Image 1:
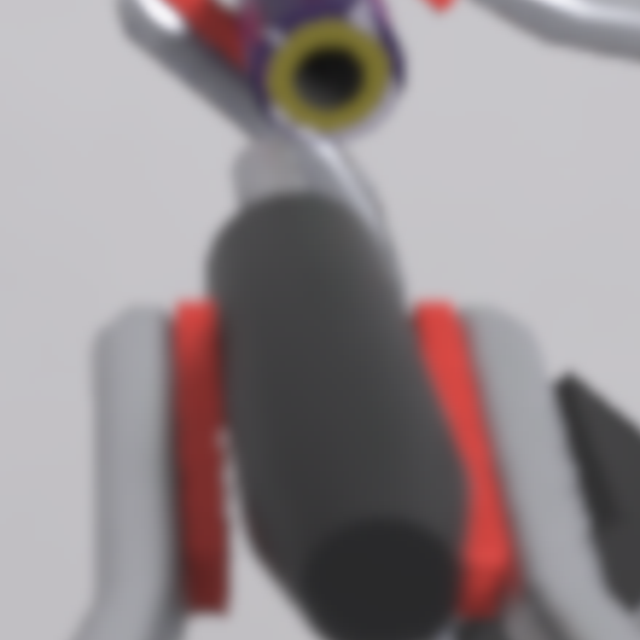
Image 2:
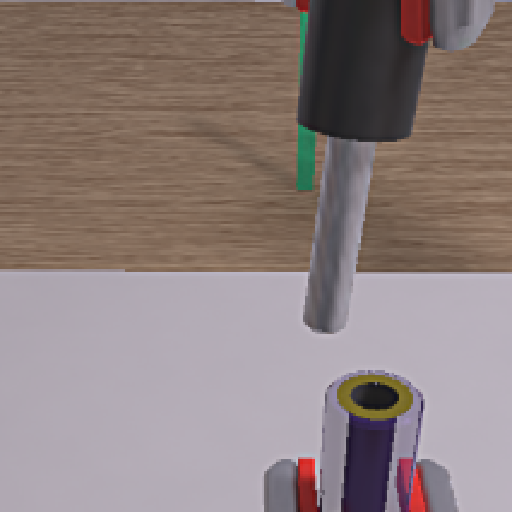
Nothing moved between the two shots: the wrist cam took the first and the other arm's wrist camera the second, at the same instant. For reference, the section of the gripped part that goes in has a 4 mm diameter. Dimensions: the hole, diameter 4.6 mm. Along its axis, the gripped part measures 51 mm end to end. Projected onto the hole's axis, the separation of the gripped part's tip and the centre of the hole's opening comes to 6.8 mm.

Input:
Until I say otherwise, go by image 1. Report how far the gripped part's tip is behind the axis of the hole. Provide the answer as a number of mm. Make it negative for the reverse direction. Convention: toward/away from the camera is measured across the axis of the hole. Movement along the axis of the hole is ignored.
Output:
1.8

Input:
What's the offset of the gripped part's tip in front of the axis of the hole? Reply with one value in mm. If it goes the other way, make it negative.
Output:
-1.8

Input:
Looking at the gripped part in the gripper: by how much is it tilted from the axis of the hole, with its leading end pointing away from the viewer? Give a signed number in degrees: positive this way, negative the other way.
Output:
7

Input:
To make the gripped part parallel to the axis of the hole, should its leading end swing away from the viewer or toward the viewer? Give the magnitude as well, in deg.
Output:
7° toward

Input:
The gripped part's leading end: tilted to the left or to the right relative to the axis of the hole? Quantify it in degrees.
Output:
2° left

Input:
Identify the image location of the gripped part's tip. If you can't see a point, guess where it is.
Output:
(264,169)

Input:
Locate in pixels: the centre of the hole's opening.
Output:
(329,77)

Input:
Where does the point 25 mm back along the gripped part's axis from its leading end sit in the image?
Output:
(308,328)

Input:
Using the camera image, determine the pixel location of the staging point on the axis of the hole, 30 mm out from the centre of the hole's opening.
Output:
(394,313)

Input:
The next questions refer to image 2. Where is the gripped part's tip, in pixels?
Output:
(323,327)

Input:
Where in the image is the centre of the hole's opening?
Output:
(374,396)

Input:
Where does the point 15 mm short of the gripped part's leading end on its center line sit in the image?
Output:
(348,162)

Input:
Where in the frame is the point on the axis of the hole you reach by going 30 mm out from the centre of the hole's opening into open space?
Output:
(408,64)

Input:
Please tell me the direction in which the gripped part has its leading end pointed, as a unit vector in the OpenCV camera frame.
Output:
[-0.09, 0.81, 0.58]

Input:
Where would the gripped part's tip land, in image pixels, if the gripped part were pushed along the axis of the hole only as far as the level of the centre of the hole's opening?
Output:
(320,388)

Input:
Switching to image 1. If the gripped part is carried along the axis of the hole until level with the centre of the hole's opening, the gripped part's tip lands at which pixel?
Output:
(255,122)

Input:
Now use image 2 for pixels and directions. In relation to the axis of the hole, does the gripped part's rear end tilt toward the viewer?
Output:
no

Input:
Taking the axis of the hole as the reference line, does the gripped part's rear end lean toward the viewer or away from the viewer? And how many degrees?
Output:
5° away
